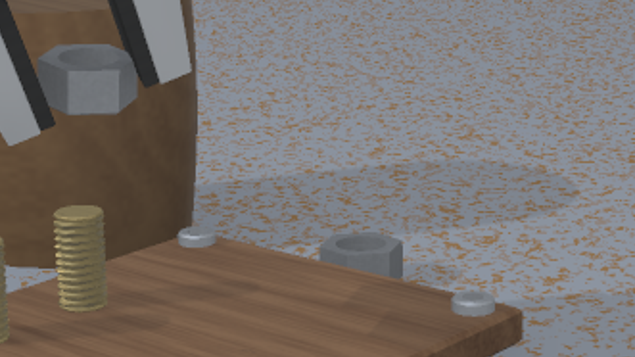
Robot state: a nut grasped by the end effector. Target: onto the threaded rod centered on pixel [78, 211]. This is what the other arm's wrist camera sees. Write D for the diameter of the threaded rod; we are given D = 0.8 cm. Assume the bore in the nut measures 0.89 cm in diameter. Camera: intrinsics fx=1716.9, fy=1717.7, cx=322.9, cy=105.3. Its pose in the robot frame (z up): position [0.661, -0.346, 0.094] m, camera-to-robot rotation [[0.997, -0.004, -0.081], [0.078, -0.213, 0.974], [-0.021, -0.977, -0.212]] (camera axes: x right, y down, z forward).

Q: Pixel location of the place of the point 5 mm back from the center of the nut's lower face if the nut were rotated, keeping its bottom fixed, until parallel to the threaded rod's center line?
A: (85, 67)

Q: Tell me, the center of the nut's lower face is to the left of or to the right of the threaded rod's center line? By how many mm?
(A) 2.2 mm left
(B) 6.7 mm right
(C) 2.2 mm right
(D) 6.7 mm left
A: C

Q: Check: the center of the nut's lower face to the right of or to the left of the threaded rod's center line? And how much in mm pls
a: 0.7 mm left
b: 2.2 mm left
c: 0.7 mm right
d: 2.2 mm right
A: d

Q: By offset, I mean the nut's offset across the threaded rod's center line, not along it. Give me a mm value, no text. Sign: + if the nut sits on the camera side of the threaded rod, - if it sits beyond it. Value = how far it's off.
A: 9.8

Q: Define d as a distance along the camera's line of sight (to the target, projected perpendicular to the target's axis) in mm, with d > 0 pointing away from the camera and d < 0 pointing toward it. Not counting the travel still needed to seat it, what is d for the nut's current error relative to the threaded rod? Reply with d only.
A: -9.8

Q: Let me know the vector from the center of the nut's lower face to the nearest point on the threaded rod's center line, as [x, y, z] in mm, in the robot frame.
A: [-4.4, 9.0, 0.0]

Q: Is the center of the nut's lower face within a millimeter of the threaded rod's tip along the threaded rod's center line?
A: No

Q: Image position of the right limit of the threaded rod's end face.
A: (103, 209)

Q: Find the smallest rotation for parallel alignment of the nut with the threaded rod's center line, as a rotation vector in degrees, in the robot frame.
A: [-6, -5, 0]

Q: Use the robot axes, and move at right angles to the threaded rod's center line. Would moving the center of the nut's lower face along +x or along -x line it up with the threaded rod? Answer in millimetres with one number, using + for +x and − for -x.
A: -4.4

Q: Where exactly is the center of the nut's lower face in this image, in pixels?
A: (87, 100)

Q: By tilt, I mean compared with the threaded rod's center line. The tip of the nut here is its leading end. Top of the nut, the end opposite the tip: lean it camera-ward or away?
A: Away

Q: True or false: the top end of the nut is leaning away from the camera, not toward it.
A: False

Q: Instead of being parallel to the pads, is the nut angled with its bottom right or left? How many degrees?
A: Left, 21°
